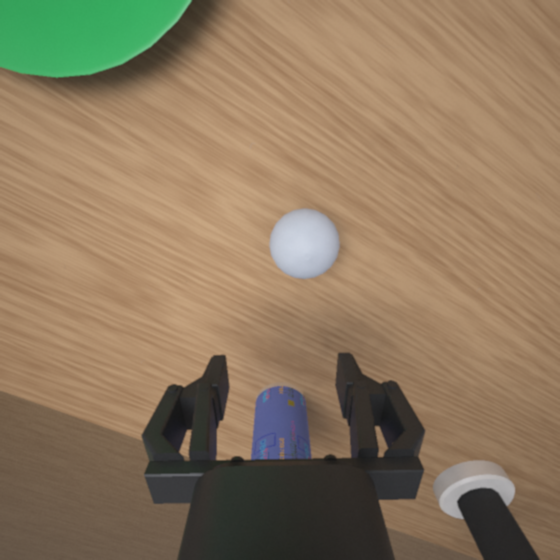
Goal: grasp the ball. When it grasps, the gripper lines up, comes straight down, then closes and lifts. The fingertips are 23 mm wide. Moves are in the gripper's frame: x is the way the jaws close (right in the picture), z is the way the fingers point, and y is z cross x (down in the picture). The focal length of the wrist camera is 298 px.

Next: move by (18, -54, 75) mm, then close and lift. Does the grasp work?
Yes.

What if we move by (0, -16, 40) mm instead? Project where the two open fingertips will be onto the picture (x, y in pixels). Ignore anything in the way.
(234, 312) and (327, 310)

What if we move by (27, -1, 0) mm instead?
(274, 369) and (382, 367)
